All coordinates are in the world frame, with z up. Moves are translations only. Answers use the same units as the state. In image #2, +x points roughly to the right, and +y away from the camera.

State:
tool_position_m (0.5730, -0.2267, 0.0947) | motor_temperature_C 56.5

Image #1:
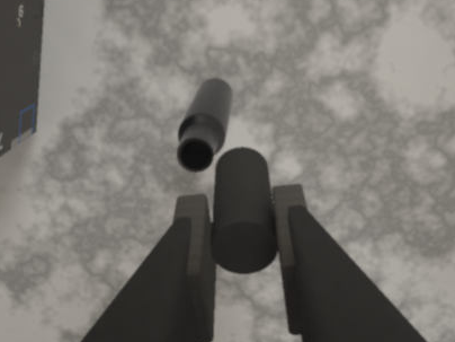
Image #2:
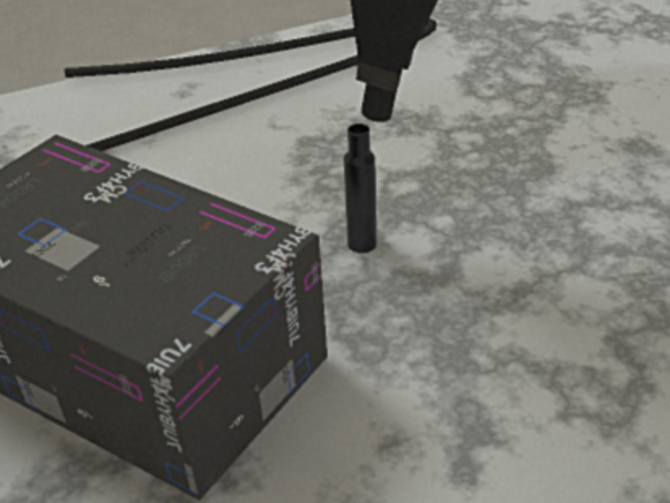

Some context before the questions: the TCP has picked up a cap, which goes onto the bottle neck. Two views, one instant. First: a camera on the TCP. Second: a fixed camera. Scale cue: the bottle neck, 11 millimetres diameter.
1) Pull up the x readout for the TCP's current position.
0.5730 m

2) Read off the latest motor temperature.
56.5 C

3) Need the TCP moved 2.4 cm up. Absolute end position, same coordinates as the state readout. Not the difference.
(0.5730, -0.2267, 0.1187)
